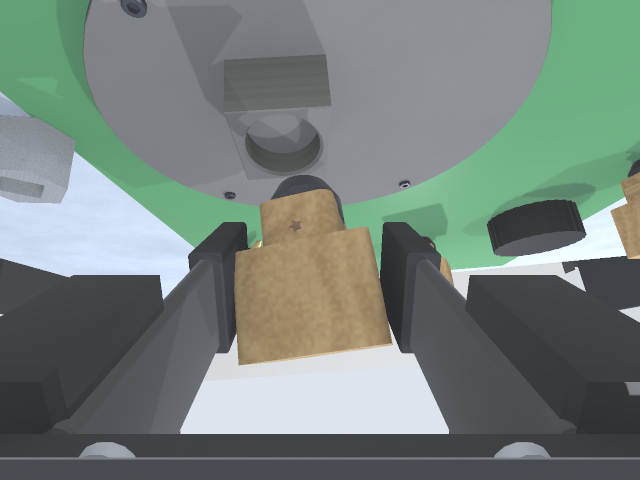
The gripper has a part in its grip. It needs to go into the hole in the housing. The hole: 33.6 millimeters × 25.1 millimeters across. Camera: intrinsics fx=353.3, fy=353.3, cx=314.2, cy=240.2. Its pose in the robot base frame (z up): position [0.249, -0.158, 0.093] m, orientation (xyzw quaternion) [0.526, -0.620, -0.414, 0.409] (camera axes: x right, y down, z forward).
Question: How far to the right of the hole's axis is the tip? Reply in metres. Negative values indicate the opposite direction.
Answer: 0.0059
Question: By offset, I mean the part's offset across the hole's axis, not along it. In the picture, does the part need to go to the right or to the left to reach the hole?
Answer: It needs to go to the left.
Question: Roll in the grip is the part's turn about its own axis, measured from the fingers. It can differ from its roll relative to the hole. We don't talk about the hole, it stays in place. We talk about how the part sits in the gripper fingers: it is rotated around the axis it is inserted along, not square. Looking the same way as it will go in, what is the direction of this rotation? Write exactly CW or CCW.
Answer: CCW
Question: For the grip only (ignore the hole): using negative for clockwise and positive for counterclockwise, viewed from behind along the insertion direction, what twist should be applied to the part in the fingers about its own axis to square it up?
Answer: -13°
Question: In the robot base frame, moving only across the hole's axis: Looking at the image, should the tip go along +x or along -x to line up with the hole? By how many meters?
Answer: +x, 0.0045 m
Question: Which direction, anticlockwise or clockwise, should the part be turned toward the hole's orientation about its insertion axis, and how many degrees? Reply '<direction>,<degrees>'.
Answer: clockwise,13
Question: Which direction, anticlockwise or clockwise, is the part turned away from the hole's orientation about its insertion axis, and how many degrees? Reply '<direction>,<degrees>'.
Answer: anticlockwise,13
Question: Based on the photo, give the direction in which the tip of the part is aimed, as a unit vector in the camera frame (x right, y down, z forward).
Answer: [-0.13, -0.94, 0.32]
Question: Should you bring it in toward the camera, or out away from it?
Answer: In toward the camera
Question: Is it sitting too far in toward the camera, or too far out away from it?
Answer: Too far out away from it
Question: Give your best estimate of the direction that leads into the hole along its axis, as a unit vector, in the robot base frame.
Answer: [0.00, 0.00, -1.00]
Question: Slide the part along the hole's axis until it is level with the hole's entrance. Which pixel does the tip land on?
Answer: (301, 154)
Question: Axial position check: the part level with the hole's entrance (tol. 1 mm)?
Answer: No
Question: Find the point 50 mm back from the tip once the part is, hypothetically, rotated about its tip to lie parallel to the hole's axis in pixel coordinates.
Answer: (314, 347)
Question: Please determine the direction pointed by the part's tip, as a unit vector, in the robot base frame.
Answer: [0.01, 0.06, -1.00]
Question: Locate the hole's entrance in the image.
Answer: (283, 149)
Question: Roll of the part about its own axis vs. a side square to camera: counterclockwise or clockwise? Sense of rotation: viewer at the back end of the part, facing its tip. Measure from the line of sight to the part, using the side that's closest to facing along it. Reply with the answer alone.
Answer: Counterclockwise
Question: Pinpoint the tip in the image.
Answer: (303, 191)
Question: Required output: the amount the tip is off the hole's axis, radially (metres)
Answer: 0.0070 m
